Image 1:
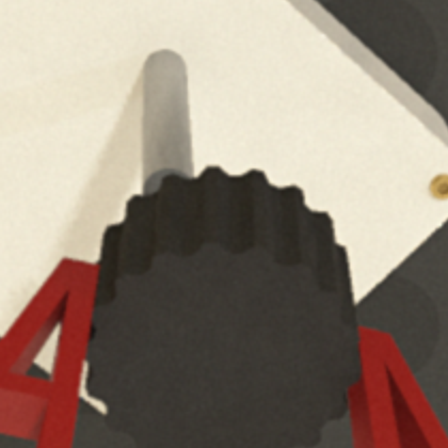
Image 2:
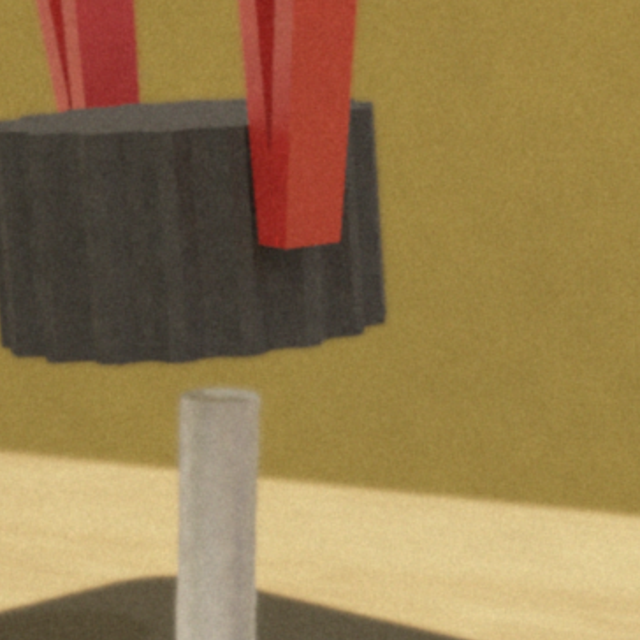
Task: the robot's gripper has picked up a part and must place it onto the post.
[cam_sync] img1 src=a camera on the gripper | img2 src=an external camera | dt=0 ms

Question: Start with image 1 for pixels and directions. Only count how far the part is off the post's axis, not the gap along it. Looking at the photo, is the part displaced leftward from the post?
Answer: No
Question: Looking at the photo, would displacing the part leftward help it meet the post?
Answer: Yes
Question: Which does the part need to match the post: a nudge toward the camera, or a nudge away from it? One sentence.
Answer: It needs a nudge toward the camera.
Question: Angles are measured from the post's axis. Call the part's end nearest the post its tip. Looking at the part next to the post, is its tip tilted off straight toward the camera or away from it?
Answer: Its tip is tilted off toward the camera.
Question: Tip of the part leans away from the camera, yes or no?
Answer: No
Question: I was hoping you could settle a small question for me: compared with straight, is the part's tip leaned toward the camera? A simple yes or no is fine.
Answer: Yes
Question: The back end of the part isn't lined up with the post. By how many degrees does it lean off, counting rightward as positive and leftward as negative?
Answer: -3°
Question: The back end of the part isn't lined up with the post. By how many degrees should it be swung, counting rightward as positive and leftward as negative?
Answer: +3°
